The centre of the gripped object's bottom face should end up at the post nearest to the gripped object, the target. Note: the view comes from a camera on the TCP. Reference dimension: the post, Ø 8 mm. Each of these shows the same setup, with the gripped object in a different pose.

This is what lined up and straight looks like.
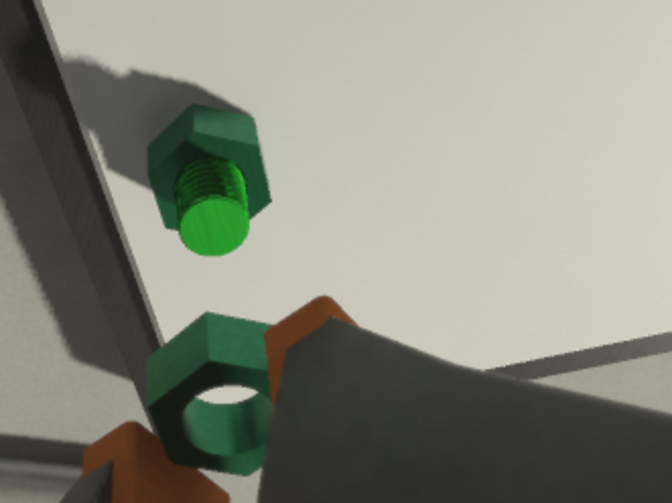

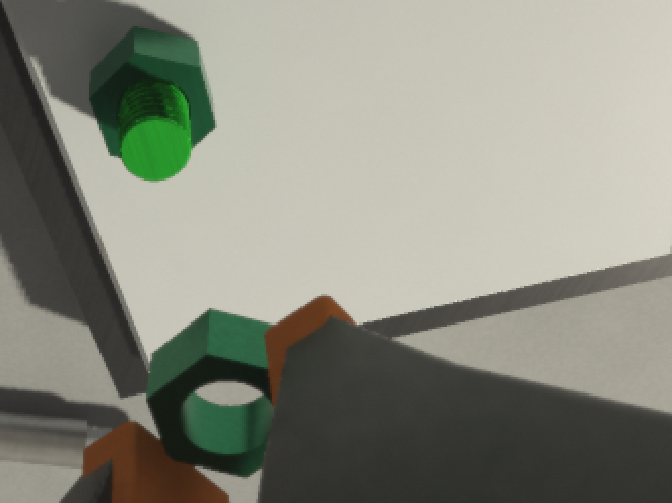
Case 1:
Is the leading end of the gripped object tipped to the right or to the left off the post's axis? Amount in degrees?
Right, 5°
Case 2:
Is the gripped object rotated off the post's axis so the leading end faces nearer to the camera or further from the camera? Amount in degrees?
Further, 4°
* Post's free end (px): (155, 151)
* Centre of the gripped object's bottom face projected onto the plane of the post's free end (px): (211, 202)

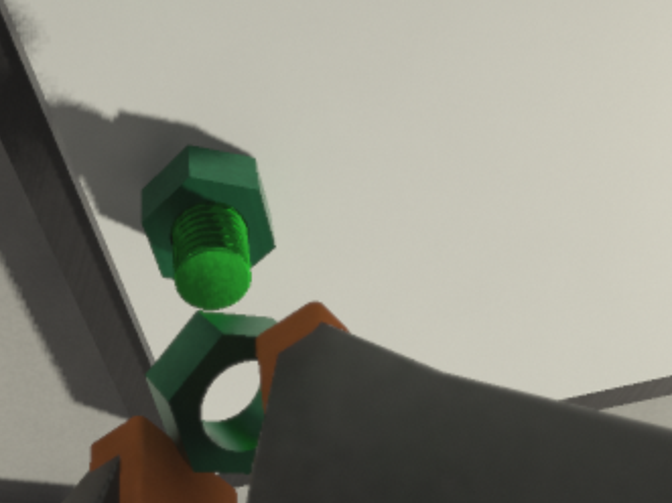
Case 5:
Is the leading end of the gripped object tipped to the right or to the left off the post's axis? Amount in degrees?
Left, 19°
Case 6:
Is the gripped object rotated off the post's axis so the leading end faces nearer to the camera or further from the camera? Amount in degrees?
Further, 18°
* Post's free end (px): (212, 281)
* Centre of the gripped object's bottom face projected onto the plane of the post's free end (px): (212, 293)

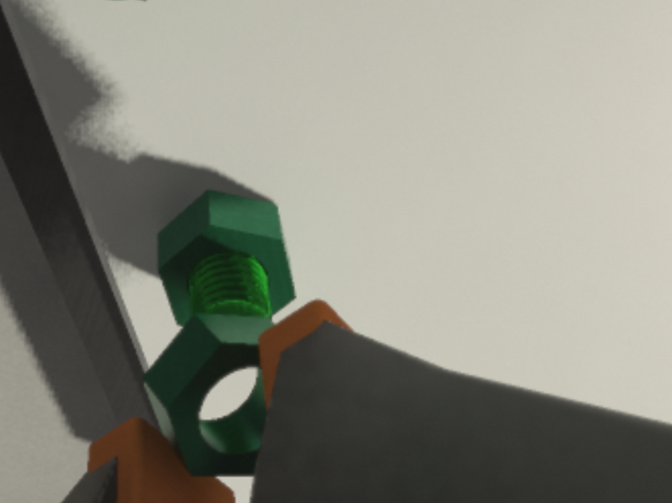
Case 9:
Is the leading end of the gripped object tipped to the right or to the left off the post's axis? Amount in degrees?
Left, 20°
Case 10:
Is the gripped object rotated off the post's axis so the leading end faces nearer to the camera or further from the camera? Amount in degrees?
Further, 13°
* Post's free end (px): (232, 335)
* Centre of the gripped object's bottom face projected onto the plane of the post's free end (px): (212, 337)
